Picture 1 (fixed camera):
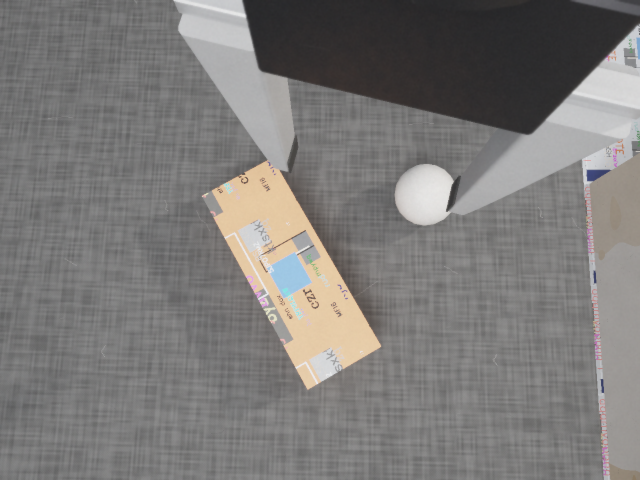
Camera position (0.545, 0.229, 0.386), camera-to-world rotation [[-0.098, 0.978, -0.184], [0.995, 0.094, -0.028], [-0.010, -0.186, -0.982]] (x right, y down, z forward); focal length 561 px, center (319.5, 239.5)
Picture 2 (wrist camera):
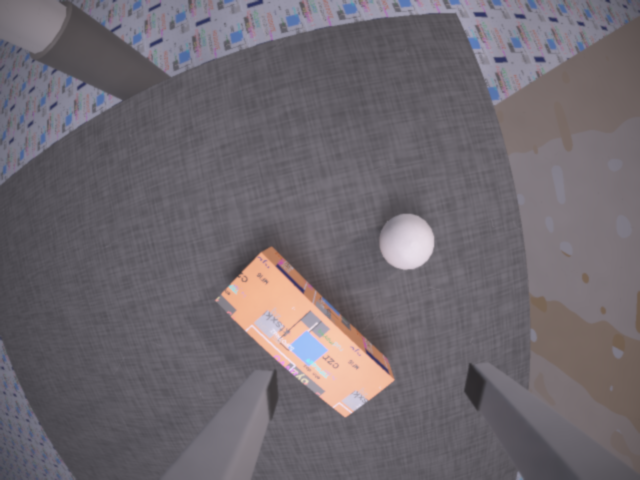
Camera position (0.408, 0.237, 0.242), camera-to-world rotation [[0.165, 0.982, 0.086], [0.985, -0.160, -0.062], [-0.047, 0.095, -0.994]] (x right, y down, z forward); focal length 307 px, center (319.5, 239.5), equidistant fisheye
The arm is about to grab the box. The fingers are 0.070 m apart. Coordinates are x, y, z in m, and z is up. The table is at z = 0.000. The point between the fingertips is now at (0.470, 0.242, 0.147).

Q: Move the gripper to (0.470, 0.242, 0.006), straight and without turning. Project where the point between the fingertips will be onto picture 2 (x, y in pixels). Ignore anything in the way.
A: (353, 288)

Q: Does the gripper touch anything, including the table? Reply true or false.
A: true
